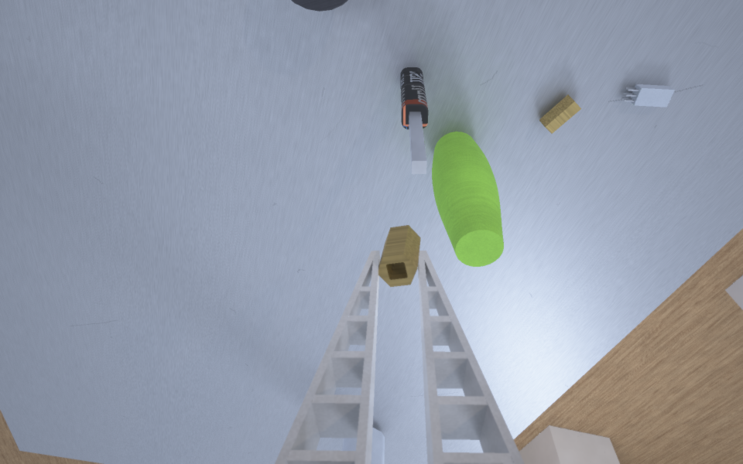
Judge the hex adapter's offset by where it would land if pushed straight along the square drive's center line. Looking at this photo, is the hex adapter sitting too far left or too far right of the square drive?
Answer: It's sitting too far left.
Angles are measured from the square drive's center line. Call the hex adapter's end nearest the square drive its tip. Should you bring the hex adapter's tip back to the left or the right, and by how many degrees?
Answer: The left, 5°
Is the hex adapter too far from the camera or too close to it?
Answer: Too far from the camera, by 19 mm.
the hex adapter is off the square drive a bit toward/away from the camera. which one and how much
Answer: away, 19 mm
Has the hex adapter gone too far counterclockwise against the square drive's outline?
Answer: Yes
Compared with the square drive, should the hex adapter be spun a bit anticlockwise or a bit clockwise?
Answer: clockwise
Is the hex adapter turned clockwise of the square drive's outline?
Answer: No.
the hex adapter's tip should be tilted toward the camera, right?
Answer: yes
